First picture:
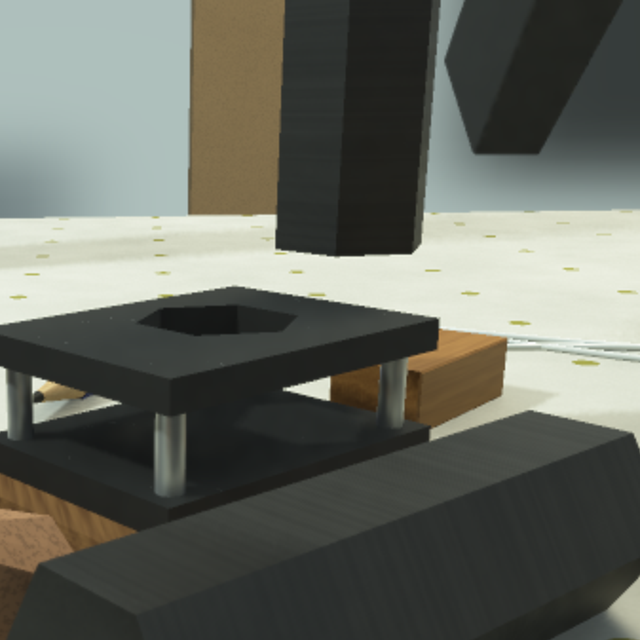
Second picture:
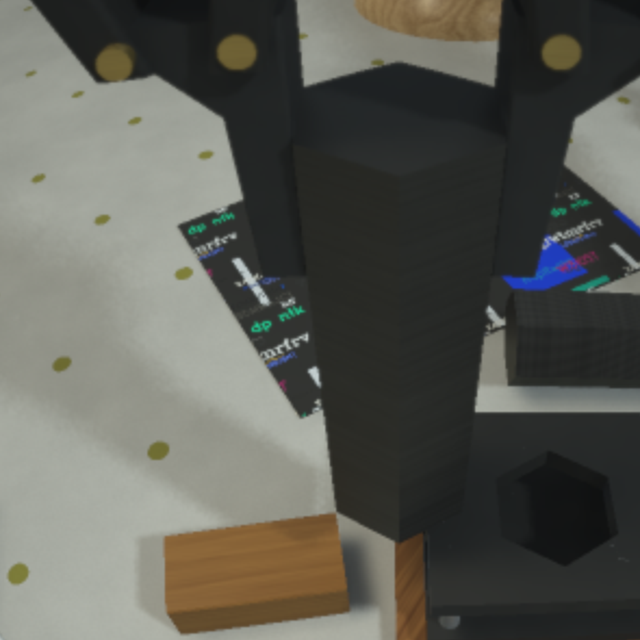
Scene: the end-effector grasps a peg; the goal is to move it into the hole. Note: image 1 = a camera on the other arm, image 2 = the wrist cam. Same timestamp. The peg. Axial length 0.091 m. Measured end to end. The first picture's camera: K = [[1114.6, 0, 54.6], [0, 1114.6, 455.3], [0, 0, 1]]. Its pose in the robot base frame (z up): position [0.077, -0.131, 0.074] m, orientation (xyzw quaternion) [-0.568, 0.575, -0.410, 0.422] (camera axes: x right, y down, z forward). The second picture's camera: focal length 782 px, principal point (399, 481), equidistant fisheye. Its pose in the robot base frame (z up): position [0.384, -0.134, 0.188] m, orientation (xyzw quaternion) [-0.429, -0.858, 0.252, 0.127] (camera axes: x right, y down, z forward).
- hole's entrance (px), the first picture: (217, 319)
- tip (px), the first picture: (348, 246)
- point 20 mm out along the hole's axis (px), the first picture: (220, 212)
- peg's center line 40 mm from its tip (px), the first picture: (361, 40)
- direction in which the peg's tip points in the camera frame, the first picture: [0.02, 0.95, 0.31]
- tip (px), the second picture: (399, 481)
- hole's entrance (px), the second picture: (556, 505)
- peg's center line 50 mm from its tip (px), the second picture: (399, 321)
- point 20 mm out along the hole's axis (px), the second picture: (572, 457)
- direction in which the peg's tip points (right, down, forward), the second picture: [0.00, 0.54, 0.84]
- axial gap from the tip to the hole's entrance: 10.3 mm
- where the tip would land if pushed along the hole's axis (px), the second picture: (399, 505)
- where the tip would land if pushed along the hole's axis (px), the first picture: (345, 296)

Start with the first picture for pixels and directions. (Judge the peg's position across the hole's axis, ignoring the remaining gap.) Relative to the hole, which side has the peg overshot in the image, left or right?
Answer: Right

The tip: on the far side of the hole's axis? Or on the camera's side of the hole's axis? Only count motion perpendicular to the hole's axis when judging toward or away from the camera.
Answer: far side
